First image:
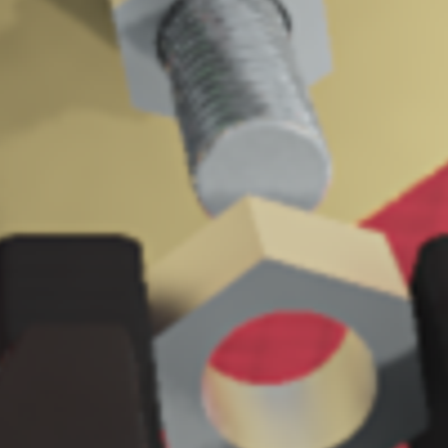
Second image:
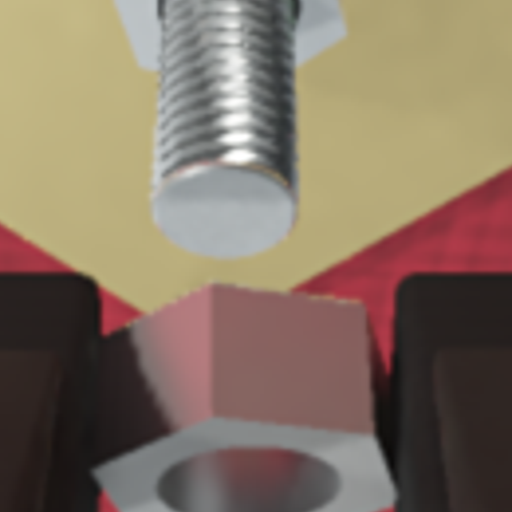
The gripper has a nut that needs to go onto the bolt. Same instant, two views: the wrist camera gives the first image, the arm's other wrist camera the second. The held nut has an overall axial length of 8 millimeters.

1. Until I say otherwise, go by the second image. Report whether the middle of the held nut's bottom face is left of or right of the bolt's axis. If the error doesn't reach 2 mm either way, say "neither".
neither
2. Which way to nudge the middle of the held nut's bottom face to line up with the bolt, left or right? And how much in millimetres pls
Left, 1 mm
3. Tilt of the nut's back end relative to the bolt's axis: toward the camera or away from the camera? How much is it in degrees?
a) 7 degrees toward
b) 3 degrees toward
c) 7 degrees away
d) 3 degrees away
c
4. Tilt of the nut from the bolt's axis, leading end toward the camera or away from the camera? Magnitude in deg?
Toward, 7 degrees
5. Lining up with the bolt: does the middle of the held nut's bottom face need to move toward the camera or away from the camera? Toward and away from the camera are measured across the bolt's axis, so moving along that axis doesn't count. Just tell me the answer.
Away
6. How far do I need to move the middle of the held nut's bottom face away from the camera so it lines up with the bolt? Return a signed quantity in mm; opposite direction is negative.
+2
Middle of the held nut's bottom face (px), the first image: [268, 316]
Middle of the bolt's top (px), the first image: [263, 180]
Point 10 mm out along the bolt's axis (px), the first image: [286, 264]
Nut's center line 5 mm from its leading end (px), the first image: [280, 356]
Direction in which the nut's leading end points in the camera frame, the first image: [0.06, -0.39, 0.92]
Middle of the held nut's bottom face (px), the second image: [246, 354]
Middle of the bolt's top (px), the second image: [225, 214]
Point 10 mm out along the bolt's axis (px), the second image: [223, 338]
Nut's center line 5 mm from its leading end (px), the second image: [247, 431]
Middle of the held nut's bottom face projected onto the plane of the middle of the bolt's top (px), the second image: [247, 193]
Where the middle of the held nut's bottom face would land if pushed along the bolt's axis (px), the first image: [240, 205]
